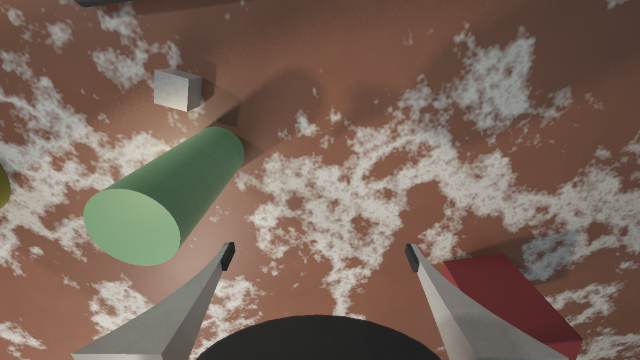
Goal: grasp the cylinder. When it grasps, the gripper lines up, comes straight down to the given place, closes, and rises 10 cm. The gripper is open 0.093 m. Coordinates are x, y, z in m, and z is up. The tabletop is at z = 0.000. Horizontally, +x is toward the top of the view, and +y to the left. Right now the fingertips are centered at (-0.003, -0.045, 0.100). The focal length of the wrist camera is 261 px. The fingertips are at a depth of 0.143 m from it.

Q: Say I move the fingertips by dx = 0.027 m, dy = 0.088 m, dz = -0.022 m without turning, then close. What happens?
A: It's held firmly, and lifts cleanly.

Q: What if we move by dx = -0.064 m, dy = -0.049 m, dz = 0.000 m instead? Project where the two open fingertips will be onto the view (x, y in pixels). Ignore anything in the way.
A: (323, 325) and (466, 326)

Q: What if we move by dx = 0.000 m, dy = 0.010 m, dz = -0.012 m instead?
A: (224, 232) and (382, 234)

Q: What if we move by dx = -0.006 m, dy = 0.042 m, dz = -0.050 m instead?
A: (199, 207) and (326, 208)

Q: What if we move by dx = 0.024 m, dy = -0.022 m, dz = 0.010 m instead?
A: (267, 218) and (463, 219)

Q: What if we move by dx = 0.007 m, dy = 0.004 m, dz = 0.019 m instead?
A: (212, 260) and (410, 261)

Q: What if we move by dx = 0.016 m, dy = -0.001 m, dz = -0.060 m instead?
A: (258, 174) and (385, 175)

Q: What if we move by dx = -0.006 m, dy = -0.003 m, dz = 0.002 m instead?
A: (241, 258) and (411, 259)

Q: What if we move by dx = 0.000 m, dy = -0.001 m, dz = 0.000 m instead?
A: (236, 246) and (406, 247)
